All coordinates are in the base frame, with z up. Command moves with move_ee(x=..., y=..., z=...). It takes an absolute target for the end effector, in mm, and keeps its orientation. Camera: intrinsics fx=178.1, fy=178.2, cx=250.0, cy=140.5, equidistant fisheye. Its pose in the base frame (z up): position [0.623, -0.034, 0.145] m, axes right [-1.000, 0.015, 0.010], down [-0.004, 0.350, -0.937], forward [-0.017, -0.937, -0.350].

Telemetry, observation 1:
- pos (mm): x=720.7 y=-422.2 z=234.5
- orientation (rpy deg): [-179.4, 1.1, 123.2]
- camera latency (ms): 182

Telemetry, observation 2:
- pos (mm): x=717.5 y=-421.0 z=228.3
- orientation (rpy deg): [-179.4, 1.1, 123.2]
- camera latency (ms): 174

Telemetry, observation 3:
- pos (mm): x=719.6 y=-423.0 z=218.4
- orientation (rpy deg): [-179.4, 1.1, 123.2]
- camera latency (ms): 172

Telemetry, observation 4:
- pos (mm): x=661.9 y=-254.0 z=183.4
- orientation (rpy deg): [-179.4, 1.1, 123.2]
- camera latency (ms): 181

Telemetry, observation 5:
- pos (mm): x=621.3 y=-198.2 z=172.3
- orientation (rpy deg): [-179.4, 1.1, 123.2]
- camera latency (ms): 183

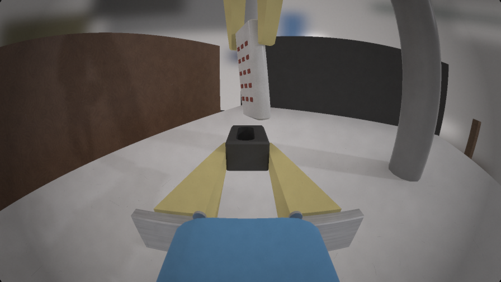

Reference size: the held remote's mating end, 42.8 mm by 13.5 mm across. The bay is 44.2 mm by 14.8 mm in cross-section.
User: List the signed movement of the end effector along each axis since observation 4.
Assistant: x=-40.6 y=55.8 z=-11.1
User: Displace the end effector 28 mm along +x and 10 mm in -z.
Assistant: move_ee(x=649.3, y=-198.2, z=162.3)
